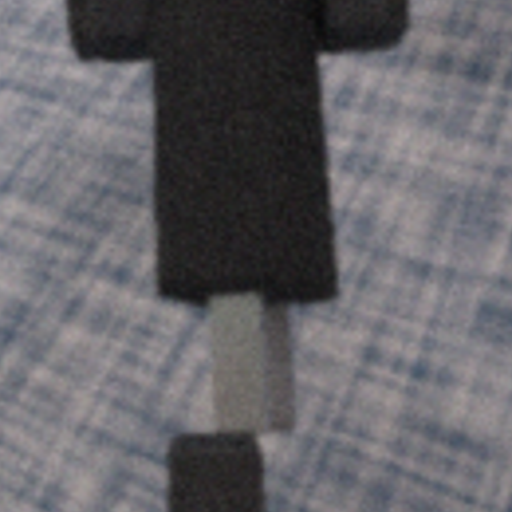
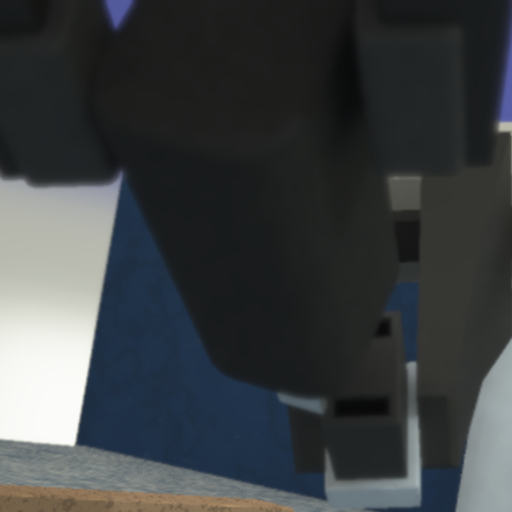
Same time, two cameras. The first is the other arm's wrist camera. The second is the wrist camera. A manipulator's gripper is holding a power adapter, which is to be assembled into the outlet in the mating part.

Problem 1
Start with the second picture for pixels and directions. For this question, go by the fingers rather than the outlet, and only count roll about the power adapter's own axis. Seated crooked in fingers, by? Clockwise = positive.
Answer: +20°
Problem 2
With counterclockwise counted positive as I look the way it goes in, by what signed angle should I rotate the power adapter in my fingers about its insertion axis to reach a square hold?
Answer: 20°
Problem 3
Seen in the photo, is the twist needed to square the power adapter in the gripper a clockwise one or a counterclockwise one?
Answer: It's a counterclockwise twist.
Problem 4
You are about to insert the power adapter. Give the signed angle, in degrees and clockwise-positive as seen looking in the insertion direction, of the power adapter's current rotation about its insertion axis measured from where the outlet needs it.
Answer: +20°
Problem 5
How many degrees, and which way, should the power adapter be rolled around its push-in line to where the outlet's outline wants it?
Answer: 20° counterclockwise.
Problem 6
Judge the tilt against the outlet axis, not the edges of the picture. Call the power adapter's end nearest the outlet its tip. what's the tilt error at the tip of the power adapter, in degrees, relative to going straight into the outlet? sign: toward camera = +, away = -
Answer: -4°
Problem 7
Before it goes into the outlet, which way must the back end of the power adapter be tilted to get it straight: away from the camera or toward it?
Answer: The back end must be tilted 4° away from the camera.
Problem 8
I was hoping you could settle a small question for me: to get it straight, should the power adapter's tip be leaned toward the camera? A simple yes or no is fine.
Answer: Yes
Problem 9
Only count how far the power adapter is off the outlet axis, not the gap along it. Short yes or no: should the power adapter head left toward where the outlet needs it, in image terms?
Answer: No
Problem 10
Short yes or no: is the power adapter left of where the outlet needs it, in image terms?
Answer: Yes
